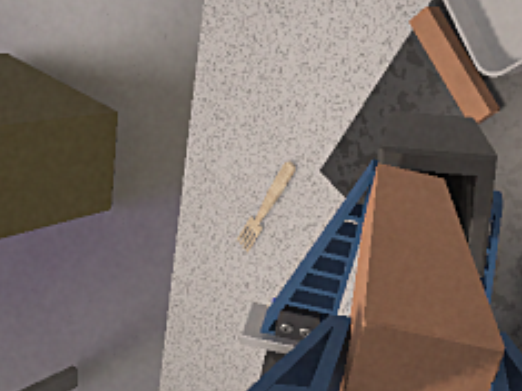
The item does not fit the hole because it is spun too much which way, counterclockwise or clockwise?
clockwise
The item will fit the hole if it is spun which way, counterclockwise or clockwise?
counterclockwise
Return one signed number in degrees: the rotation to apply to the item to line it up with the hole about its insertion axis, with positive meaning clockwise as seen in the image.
-9
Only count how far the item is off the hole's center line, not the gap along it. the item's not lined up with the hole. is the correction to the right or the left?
to the right
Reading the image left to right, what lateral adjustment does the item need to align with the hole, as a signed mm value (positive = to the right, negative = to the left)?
+10 mm
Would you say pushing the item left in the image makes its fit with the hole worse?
Yes
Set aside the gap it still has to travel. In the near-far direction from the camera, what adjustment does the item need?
Move it farther from the camera.
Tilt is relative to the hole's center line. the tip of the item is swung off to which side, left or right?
left
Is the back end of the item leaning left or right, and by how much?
Right, 3°
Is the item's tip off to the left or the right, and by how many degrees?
The left, 3°
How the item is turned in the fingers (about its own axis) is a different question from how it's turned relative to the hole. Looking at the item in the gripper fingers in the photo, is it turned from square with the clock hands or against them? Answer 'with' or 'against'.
with
